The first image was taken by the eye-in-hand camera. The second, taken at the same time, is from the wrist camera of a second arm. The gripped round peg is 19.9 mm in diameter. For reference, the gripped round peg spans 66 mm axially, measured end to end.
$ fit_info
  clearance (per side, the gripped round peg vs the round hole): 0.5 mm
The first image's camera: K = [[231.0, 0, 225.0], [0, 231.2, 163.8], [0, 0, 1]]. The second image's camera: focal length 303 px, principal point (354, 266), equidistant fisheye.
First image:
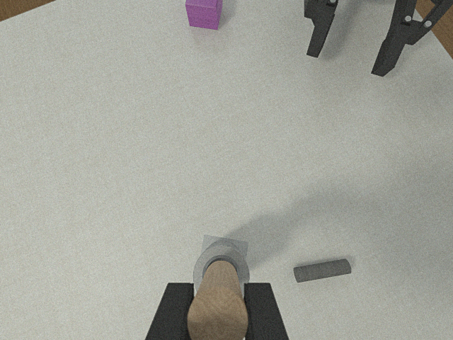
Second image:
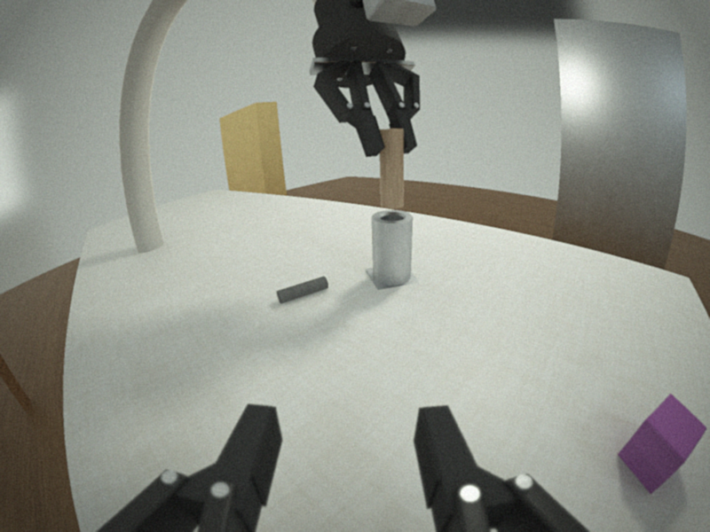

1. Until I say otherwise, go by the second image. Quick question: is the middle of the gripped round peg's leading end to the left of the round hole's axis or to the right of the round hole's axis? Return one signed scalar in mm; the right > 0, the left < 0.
0.2
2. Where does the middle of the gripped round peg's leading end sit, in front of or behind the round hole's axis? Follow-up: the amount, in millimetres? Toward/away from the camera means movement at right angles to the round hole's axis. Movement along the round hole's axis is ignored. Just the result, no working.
in front, 0.3 mm
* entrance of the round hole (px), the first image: (221, 275)
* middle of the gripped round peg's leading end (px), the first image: (221, 278)
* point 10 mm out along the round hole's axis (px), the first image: (221, 278)
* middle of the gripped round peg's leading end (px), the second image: (392, 205)
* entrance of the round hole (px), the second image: (392, 216)
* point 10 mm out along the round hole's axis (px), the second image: (392, 205)
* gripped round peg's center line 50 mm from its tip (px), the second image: (391, 147)
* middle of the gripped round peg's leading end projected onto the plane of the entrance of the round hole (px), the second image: (392, 216)
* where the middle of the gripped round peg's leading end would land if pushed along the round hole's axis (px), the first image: (221, 274)
